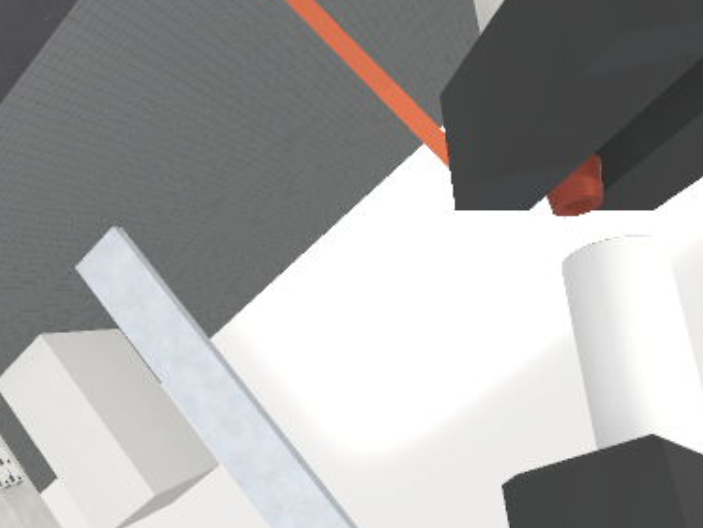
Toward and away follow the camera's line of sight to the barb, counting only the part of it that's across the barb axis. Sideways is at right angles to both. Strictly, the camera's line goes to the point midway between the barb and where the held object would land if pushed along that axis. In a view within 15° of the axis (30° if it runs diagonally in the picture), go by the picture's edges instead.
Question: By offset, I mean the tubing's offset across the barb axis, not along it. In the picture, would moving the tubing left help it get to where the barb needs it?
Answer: Yes
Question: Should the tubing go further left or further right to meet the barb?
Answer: left
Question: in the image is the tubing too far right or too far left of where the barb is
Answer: too far right
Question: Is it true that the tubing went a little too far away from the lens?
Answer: Yes
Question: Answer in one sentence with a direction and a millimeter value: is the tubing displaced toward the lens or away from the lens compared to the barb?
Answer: It is displaced 4.8 mm away from the lens.
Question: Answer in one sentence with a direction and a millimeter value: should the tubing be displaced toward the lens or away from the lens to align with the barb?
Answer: It should be displaced 4.8 mm toward the lens.
